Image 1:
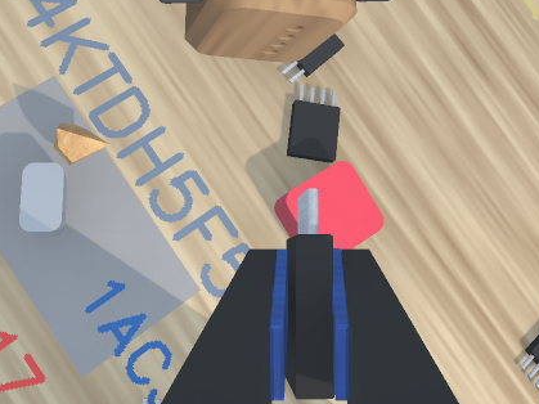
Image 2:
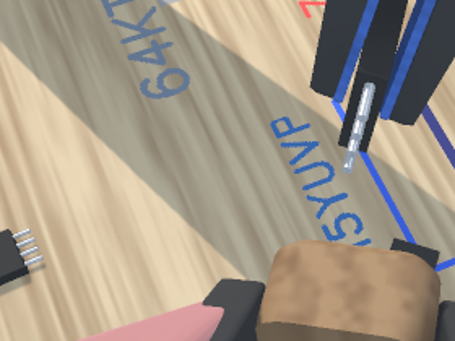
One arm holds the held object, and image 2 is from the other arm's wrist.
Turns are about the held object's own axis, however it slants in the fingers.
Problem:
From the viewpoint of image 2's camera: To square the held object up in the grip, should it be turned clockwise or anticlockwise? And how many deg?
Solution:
clockwise, 6°
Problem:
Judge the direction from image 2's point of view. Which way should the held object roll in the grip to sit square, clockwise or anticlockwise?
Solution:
clockwise
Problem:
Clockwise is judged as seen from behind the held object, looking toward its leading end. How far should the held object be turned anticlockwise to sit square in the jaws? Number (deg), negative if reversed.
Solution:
6
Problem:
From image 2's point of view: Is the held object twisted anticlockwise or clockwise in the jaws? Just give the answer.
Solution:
anticlockwise
